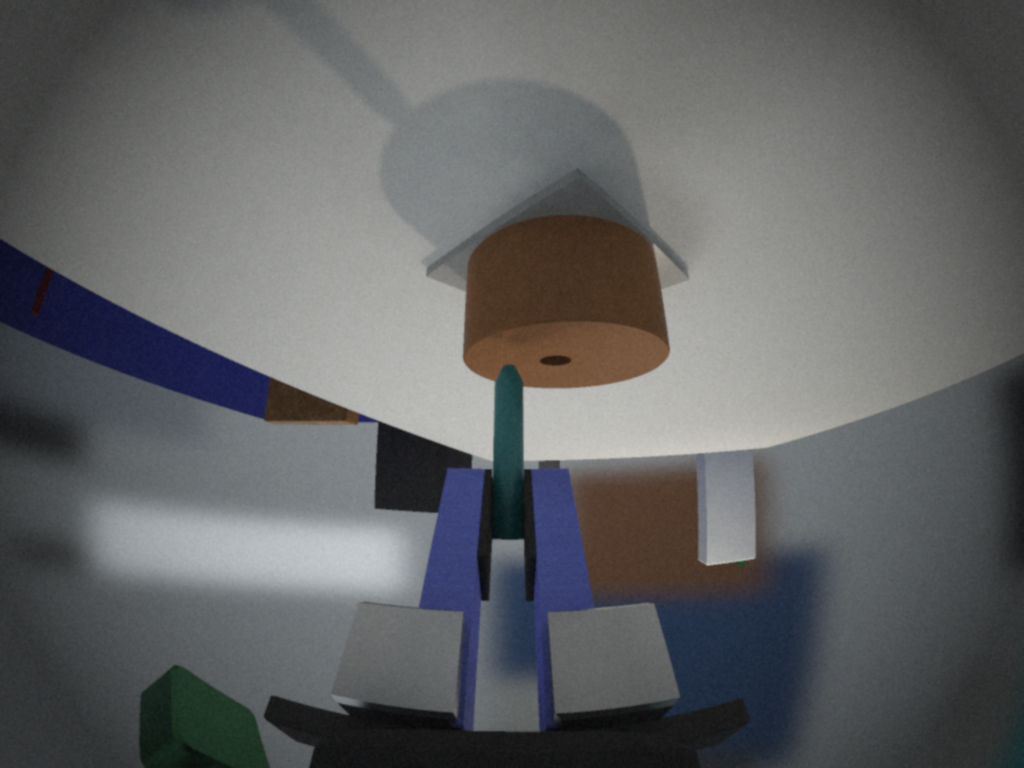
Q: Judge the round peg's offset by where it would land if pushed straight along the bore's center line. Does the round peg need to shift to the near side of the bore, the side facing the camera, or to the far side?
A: far
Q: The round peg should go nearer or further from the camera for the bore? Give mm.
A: Further, 17 mm.
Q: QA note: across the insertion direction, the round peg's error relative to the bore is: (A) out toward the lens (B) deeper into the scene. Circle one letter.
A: A
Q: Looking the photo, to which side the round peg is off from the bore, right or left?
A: Left
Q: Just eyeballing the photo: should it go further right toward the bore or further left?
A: It should go further right.
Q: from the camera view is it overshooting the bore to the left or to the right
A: to the left
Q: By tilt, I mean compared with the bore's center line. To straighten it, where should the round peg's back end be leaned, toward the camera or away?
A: It should be leaned away from the camera.
